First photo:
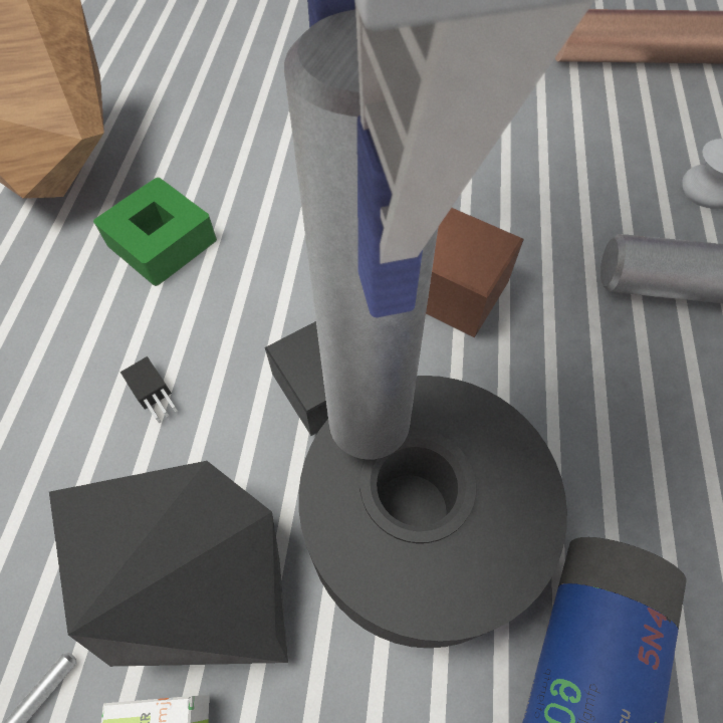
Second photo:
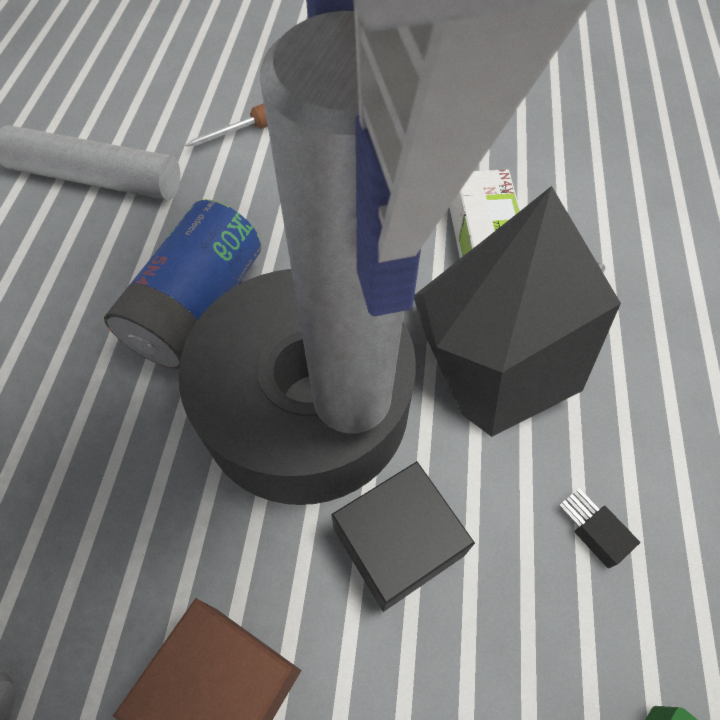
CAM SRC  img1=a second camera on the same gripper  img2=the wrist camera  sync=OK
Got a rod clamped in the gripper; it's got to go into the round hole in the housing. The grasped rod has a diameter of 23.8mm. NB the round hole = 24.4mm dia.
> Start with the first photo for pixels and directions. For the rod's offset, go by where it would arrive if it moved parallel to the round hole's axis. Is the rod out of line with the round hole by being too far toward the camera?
No
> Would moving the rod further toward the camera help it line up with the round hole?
Yes
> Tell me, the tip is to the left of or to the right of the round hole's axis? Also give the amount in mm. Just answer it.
left, 16.6 mm
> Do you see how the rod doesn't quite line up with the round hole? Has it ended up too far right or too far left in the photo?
It's ended up too far left.
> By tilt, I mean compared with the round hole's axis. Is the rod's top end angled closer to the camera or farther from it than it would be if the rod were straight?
It's angled farther from the camera.
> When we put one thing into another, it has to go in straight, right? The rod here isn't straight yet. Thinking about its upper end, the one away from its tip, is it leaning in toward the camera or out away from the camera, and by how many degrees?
Out away from the camera, 2 degrees.
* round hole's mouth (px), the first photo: (417, 483)
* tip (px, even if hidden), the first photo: (369, 424)
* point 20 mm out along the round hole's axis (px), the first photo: (424, 459)
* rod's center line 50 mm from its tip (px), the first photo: (370, 327)
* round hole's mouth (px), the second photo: (309, 366)
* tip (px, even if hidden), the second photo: (352, 398)
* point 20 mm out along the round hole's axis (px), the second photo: (304, 334)
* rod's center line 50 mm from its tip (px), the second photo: (351, 313)
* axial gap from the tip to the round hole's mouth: 7.6 mm
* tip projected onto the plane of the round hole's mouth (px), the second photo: (352, 409)
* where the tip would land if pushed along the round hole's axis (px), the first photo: (369, 434)
